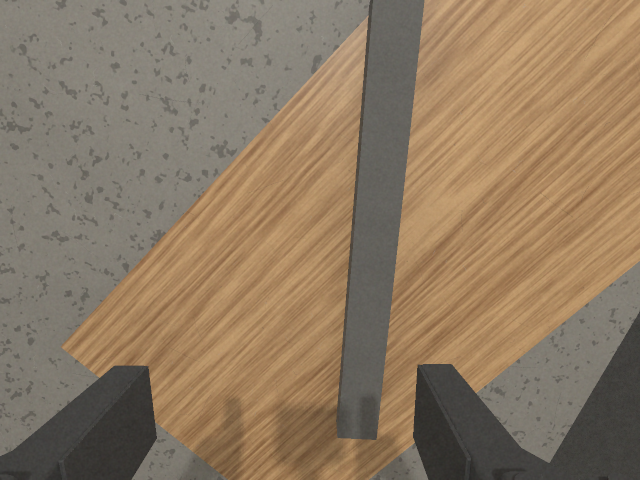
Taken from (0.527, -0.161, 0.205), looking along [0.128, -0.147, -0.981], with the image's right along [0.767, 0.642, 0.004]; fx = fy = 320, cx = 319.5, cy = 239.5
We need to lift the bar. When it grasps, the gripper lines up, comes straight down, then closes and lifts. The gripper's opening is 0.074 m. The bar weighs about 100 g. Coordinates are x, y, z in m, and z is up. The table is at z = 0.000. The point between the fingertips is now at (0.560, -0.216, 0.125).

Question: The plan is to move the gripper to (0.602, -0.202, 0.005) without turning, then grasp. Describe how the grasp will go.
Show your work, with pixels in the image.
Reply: Open fingertips: (310, 297) and (422, 297)
Their height above the table: 0.005 m
Way in: clear.
The fingers overlap it by 0.011 m from their tips.
Width at the pads: 0.028 m
Once gripped, the pads press on it head-on.
Weight: about 100 g
Center of mass: (373, 242), 0.038 m horizontally from the middle of where it's gripped
The pads can hold that.
Answer: It's held firmly, and lifts cleanly.

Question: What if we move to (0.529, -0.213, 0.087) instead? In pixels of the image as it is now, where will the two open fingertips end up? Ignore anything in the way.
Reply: (140, 285) and (332, 284)

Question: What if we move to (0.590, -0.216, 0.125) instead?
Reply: (239, 461) and (490, 459)

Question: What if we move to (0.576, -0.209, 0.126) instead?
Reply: (211, 422) and (473, 421)

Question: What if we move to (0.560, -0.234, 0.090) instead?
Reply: (172, 373) and (357, 372)
